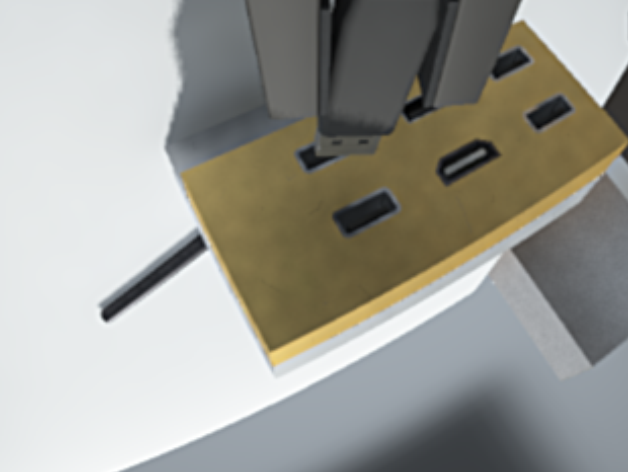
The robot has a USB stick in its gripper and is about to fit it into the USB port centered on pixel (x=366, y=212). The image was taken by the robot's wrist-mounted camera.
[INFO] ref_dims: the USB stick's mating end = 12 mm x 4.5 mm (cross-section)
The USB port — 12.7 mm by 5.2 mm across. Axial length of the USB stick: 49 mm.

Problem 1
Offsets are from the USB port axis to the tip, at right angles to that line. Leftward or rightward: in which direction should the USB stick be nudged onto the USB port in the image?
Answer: Rightward

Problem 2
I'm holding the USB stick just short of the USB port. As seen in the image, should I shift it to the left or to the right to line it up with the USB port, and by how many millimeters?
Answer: To the right, 7.0 mm

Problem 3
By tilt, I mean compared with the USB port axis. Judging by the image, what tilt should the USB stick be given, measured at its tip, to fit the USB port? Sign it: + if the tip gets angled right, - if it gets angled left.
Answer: 5°

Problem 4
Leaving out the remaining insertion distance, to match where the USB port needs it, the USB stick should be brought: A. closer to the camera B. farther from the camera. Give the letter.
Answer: A

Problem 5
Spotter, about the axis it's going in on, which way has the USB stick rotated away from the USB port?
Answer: Clockwise

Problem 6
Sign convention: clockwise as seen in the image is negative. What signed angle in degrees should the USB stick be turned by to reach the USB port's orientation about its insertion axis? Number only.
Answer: 24
